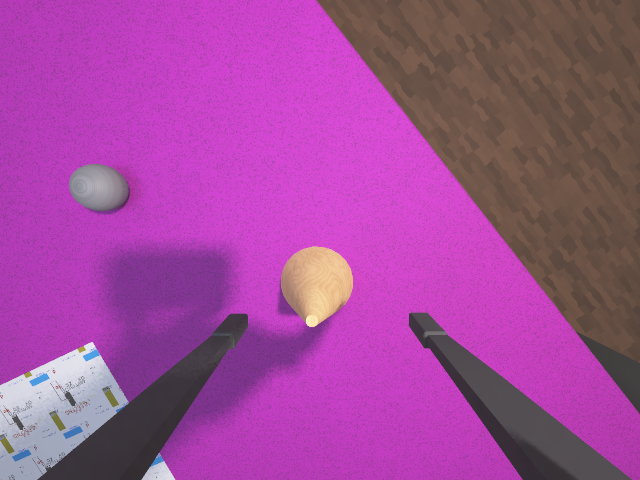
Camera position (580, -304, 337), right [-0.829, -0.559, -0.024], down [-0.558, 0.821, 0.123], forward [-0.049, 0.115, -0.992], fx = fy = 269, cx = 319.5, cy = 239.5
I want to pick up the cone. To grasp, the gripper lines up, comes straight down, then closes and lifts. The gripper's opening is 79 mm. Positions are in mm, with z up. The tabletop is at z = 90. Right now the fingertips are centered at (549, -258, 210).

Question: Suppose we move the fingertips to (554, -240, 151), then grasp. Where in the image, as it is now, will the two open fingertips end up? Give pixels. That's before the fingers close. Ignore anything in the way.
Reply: (252, 301) and (362, 301)

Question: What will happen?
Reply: It's held firmly, and lifts cleanly.

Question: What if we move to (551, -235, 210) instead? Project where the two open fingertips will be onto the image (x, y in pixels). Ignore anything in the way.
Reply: (220, 354) and (377, 354)

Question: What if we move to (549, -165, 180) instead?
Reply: (186, 413) and (307, 413)
